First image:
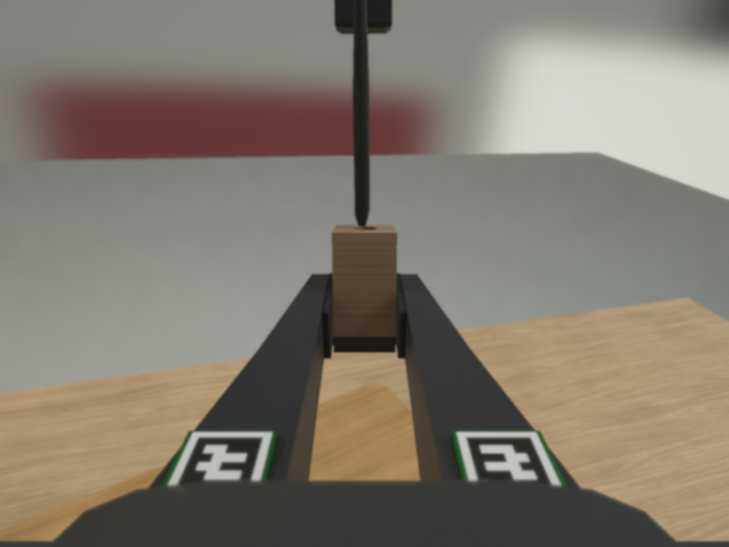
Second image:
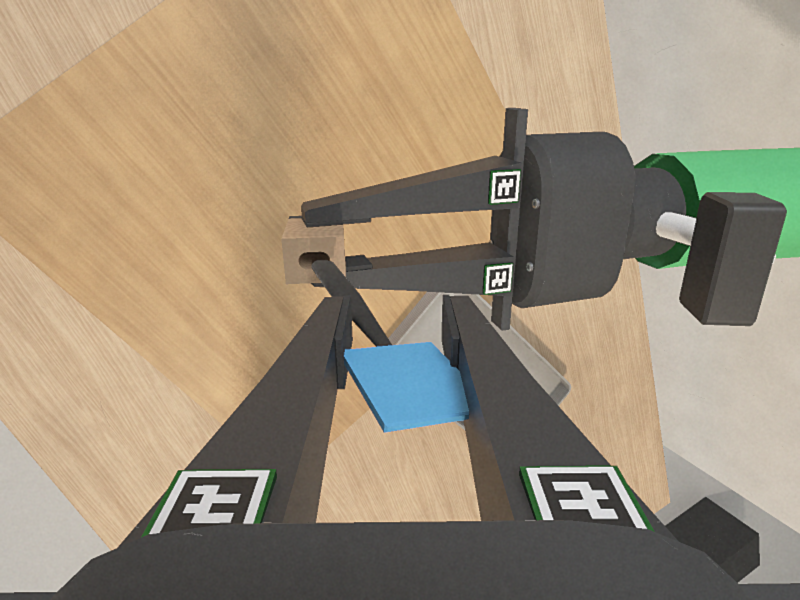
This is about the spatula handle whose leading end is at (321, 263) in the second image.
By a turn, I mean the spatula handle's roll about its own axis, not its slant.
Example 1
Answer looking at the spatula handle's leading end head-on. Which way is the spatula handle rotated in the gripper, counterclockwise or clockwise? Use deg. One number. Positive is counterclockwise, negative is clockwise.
6
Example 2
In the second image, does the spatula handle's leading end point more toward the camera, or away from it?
Away
